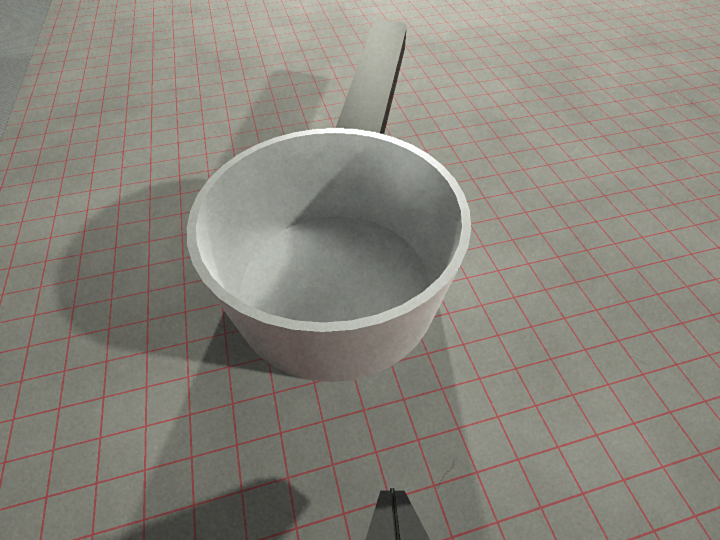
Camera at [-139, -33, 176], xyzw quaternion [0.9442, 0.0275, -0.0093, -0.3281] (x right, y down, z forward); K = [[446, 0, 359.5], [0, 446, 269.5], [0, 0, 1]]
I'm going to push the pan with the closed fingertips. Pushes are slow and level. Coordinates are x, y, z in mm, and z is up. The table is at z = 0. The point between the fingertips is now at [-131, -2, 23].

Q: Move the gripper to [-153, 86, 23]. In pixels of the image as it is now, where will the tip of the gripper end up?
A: [343, 273]

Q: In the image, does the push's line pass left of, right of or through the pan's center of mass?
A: Through it

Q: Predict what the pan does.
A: It slides along with almost no turn.

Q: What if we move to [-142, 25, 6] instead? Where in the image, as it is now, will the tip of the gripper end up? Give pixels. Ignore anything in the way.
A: [361, 429]

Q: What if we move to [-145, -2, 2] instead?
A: [347, 510]

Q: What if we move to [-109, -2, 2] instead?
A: [451, 517]
